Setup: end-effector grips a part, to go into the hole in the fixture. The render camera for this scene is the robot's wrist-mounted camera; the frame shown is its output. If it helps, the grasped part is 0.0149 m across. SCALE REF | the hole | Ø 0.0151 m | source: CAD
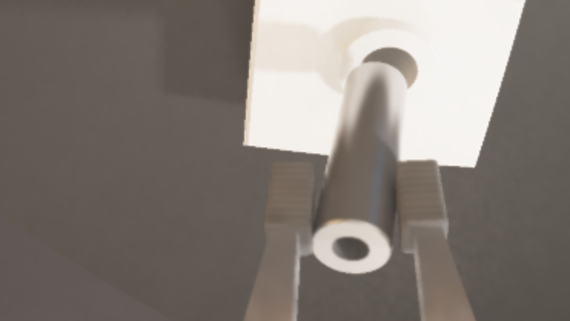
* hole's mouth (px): (388, 72)
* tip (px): (376, 87)
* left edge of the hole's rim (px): (358, 74)
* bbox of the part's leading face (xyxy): [345, 62, 407, 112]
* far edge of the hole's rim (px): (390, 95)
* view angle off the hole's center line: 34.2°
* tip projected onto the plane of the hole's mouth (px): (374, 65)
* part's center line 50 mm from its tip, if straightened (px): (387, 244)

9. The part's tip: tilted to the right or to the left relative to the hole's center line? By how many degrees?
right, 7.4°

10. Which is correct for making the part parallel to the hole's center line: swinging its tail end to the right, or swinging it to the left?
right

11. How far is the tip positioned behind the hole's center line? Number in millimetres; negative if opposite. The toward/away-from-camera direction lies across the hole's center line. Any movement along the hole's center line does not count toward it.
-2.4

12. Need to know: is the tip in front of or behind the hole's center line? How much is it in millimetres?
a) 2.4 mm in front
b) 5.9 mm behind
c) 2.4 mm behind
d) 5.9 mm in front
a

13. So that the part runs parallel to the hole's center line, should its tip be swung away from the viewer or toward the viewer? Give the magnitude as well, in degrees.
toward, 0.6°
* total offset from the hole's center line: 4.2 mm
